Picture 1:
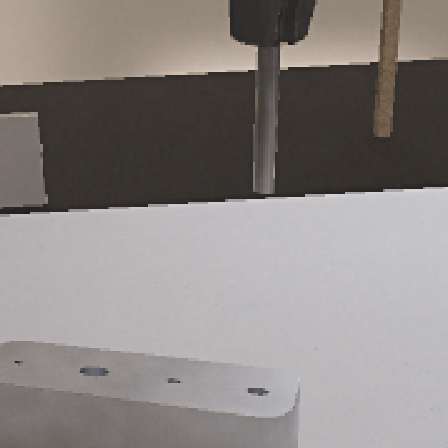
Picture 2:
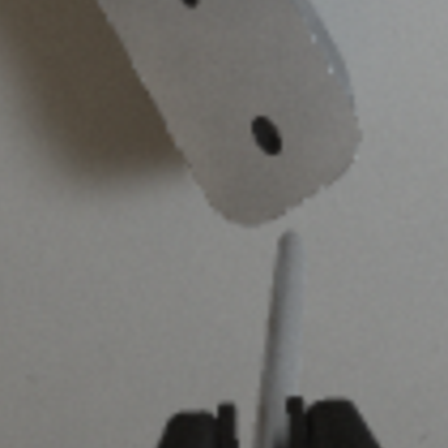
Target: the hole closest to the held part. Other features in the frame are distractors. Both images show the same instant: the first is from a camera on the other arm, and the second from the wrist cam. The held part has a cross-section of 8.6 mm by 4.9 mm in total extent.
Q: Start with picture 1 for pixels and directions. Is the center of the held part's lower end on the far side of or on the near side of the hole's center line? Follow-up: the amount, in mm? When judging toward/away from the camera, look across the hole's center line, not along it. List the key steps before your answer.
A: Picture 1: tip at [263, 190], hole at [257, 391]
Picture 2: tip at [291, 259], hole at [266, 135]
Let g be the gap along the axis, d the offset away from picture 1's camera, and s the offset to the right in picture 1
s ≈ 0.7 mm
In picture 1 it looks 70.5 mm out along the axis: 0.85 g + 0.52 d = 70.5
In picture 2 it looks 17.3 mm out along the axis: 0.26 g - 0.66 d + 0.71 s = 17.3
Solving: g = 79.4 mm, d = 5.8 mm
Answer: 5.8 mm to the far side

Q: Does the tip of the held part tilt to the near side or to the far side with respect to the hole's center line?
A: Far side

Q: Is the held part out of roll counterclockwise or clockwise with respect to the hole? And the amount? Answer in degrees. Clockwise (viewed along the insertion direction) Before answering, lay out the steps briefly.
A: Across its tip, its midline runs from [253, 187] to [272, 193]
Matched to the hole, that would run from [251, 189] to [275, 191]
So it's rolled about 27° clockwise
Answer: 27° clockwise

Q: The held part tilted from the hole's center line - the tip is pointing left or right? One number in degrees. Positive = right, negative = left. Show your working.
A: Tip at [263, 190]
30 mm back along its center line: [266, 107]
If it were straight, that would be at [264, 105]
The difference has a component of 1.8 px right
At about 3.04 px/mm, that's 1.8 / 3.04 = 0.6 mm
Its rear end leans asin(0.6 / 30) = 1° that way, so its tip points left
Answer: -1

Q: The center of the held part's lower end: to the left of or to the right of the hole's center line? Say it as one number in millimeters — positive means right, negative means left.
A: 0.7

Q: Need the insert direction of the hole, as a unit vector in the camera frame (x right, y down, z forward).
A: [0.05, 0.89, 0.45]

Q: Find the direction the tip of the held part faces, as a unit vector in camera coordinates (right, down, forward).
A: [0.04, 0.84, 0.54]

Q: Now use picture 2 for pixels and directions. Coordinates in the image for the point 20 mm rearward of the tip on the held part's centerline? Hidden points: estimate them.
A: [285, 323]

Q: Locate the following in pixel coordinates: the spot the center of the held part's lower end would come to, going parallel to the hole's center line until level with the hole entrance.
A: [287, 120]

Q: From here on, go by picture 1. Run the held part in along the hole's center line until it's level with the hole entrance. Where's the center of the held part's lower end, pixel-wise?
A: [259, 384]

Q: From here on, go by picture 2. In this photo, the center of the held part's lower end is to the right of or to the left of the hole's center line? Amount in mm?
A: 4.5 mm right

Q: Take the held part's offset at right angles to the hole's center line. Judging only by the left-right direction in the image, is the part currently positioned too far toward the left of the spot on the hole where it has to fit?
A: No
